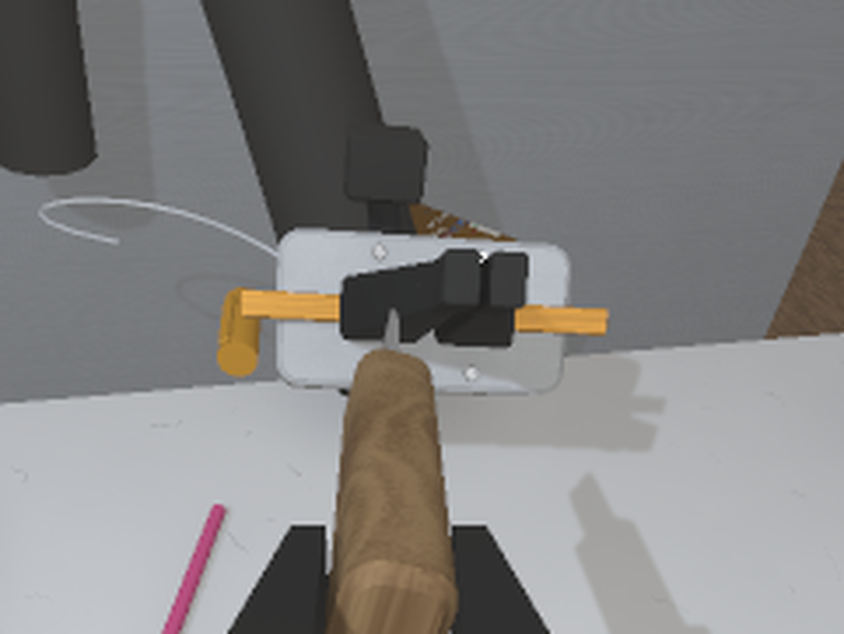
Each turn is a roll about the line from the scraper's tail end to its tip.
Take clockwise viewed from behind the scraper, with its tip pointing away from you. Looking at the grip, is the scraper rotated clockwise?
yes

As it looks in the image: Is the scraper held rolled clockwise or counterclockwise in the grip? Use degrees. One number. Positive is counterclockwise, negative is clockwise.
-15
